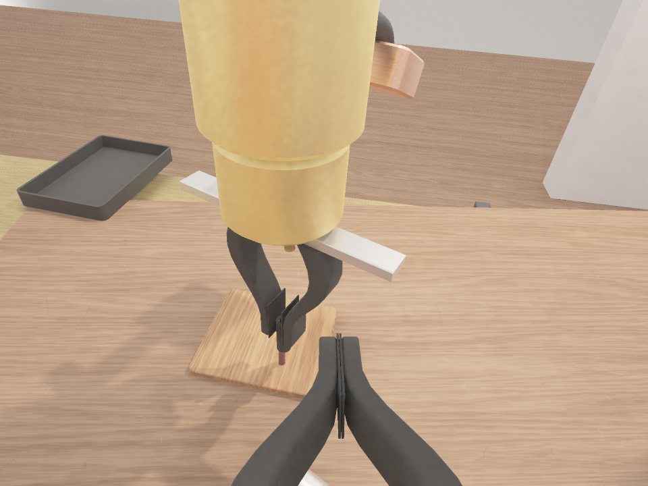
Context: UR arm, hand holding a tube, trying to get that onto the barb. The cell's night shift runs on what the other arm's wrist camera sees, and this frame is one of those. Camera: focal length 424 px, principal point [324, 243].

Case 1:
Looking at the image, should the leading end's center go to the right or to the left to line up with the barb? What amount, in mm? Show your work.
Leading end at [283, 347], barb at [281, 350]
Gap along the axis ≈ 6.5 mm
Pushed straight on, it lands at [283, 353]
Its miss has a component of 2.1 px to the right
Scale that way ≈ 1.52 px/mm
Offset = 2.1 / 1.52 = 1.4 mm
Answer: Left, 1.4 mm

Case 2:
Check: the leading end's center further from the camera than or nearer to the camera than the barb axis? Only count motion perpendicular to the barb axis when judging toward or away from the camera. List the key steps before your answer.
Leading end at [283, 347], barb at [281, 350]
Gap along the axis ≈ 6.5 mm
Pushed straight on, it lands at [283, 353]
Its miss has a component of 2.7 px nearer to the camera
Scale that way ≈ 1.25 px/mm
Offset = 2.7 / 1.25 = 2.2 mm
Answer: Nearer

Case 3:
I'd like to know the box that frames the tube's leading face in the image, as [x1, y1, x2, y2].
[276, 341, 291, 352]

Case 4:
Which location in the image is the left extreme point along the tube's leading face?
[276, 347]

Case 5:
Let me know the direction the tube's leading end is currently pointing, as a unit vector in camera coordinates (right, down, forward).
[-0.05, 0.78, 0.63]

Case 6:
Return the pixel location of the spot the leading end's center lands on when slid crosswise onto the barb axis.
[281, 344]
